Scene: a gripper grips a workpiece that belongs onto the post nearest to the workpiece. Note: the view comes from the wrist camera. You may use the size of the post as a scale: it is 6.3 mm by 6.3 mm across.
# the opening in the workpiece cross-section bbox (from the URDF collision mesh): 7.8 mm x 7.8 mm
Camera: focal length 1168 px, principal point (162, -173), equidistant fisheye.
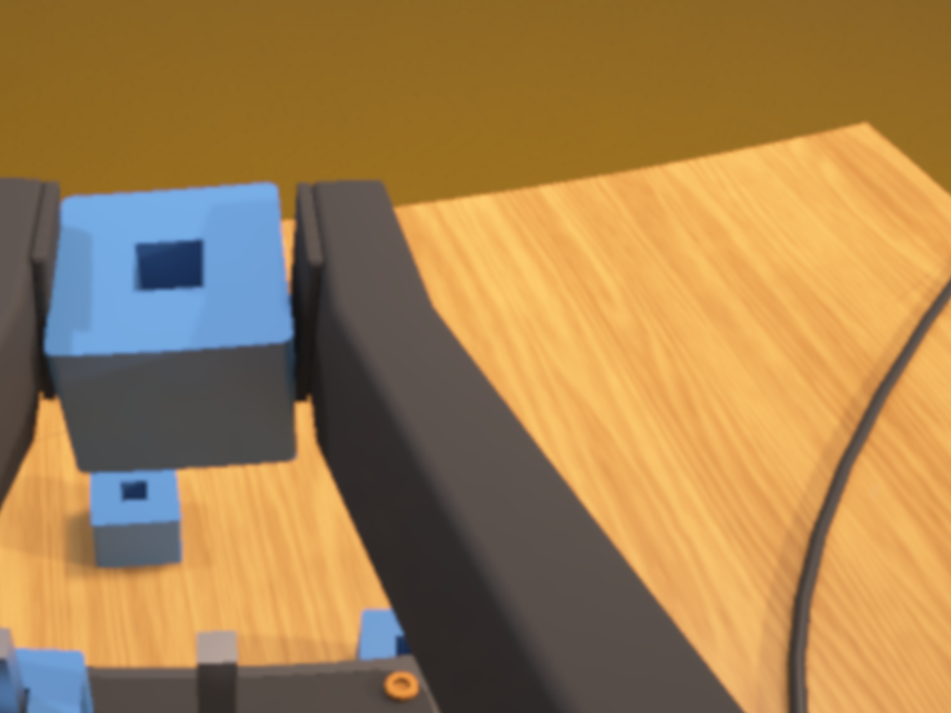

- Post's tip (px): (216, 646)
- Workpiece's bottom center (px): (186, 388)
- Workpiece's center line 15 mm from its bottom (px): (174, 307)
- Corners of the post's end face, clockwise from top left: (196, 631), (236, 630), (237, 661), (196, 662)
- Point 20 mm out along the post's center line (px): (216, 576)
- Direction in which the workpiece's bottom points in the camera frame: [0.10, 0.92, 0.39]
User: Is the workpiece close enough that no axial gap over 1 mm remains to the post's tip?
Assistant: No
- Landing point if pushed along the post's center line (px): (193, 654)
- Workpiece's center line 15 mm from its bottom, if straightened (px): (183, 297)
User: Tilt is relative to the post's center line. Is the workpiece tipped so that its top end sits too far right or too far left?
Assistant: left
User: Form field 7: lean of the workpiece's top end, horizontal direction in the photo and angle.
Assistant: Left, 4.1°
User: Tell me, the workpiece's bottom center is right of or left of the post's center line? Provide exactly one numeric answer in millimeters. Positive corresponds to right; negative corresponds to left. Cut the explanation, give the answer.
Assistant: -3.7
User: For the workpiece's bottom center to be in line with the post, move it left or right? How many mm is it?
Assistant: 3.7 mm right
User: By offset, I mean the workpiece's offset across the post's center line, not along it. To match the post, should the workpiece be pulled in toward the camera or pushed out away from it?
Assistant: Pushed out
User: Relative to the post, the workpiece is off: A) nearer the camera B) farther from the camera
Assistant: A
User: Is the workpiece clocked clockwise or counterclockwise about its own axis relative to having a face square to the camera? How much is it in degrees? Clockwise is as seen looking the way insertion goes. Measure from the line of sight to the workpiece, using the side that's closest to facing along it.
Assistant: 5.9° clockwise
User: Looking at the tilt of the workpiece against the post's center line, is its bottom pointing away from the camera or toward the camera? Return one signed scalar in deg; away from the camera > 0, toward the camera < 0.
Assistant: 6.0
